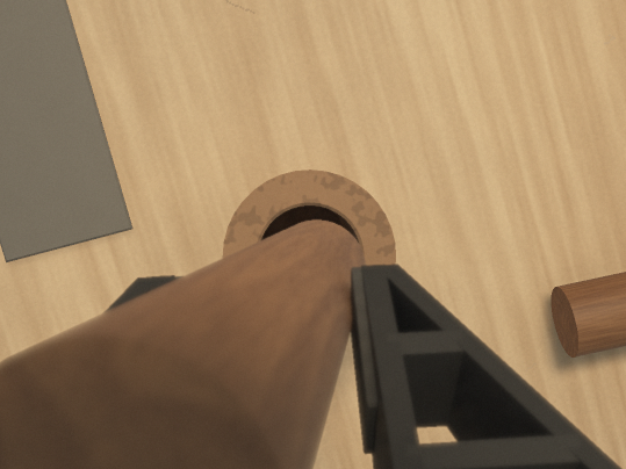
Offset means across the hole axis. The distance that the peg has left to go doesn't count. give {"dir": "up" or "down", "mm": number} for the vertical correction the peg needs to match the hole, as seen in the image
{"dir": "up", "mm": 1.0}
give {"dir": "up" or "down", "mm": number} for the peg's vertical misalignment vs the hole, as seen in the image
{"dir": "down", "mm": 1.0}
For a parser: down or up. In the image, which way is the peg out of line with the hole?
down
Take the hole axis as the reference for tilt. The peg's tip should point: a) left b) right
a
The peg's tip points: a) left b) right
b
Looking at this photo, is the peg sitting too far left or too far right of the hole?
It's sitting too far right.
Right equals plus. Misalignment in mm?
0.9 mm
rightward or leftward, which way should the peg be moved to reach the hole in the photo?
leftward
